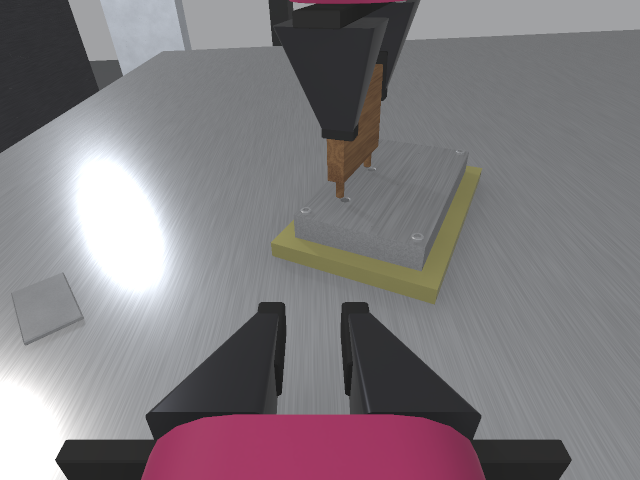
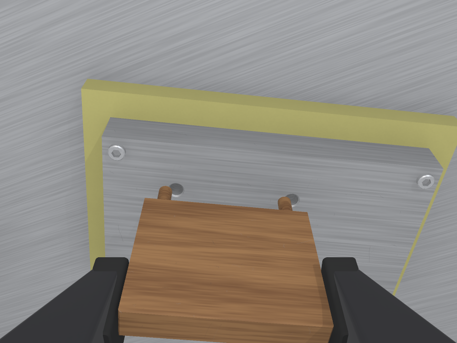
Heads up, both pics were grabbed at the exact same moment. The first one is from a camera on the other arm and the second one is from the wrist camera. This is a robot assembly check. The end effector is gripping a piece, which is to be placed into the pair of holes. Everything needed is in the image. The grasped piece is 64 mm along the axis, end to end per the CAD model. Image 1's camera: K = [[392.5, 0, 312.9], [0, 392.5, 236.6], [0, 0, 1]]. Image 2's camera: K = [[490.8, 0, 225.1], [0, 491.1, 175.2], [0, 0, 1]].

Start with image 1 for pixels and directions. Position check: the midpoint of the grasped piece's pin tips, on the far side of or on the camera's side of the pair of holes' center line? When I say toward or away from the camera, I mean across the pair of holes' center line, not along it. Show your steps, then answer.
Image 1: leading end at [354, 180], pair of holes at [359, 183]
Image 2: leading end at [225, 195], pair of holes at [234, 195]
Let g be the gap along the axis, d the offset away from image 1's camera, and s the offset to the right in image 1
s ≈ -3.1 mm
In image 1 it looks 1.8 mm out along the axis: 0.88 g + 0.47 d = 1.8
In image 2 it looks -3.4 mm across the axis (right is positive): 0.97 d + 0.23 s = -3.4
Solving: g = 3.5 mm, d = -2.8 mm
Answer: Camera's side
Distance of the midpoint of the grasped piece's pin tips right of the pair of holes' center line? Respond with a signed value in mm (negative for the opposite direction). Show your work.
Leading end at [354, 180], pair of holes at [359, 183]
Gap along the axis ≈ 3.5 mm
Pushed straight in, it lands at [354, 185]
Its miss has a component of 4.8 px left
Scale that way ≈ 1.55 px/mm
Offset = 4.8 / 1.55 = 3.1 mm
Answer: -3.1
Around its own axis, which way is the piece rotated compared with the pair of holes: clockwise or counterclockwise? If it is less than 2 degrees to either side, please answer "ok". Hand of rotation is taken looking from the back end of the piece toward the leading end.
ok
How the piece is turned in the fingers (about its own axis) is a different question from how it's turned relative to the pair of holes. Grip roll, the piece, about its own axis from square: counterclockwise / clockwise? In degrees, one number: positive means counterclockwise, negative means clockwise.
-6
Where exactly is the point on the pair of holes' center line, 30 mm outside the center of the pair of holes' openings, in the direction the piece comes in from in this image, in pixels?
[360, 139]
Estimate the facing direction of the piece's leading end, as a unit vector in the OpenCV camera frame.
[0.04, 0.81, 0.58]
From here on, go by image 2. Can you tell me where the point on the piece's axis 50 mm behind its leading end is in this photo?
[225, 292]
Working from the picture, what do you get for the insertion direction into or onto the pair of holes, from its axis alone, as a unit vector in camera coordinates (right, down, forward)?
[0.00, -0.54, 0.84]
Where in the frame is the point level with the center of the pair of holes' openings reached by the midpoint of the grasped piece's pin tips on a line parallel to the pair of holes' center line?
[225, 190]
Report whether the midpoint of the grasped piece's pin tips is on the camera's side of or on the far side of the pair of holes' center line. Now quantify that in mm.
Camera's side, 2.3 mm
